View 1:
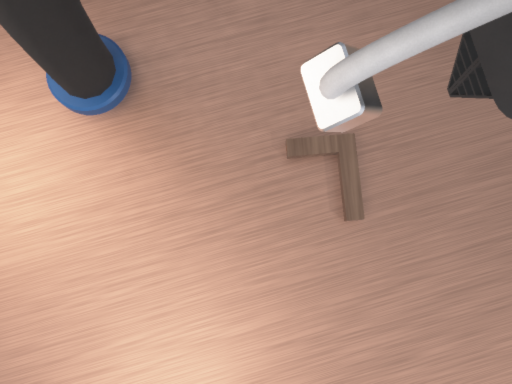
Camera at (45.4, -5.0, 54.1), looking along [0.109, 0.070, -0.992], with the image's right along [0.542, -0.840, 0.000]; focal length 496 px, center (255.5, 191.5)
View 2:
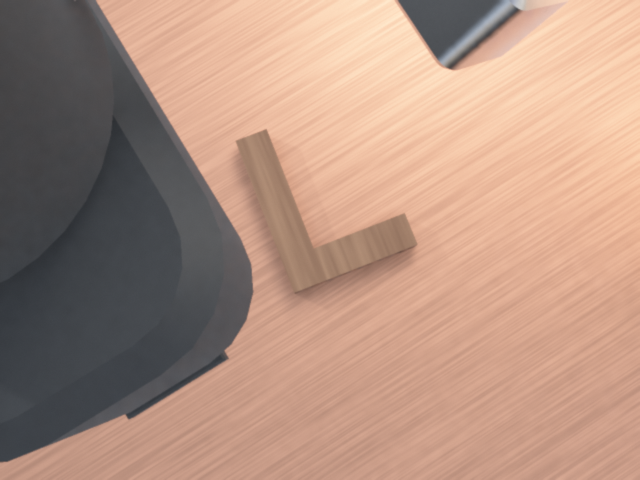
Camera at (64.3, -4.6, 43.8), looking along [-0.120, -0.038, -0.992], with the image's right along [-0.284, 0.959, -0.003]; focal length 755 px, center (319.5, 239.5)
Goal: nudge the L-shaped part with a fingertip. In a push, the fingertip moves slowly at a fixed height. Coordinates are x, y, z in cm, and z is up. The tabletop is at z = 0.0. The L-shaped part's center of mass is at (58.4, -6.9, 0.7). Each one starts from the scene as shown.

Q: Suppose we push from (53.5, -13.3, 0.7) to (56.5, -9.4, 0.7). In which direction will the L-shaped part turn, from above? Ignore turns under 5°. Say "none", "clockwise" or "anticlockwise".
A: none

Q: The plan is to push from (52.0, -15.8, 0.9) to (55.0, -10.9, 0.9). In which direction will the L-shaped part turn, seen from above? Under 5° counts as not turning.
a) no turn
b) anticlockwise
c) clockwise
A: a

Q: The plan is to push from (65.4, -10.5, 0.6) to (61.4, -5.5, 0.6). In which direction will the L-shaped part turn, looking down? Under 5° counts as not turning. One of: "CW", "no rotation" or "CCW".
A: CCW

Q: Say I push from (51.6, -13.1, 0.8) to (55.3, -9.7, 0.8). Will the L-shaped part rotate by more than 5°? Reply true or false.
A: false
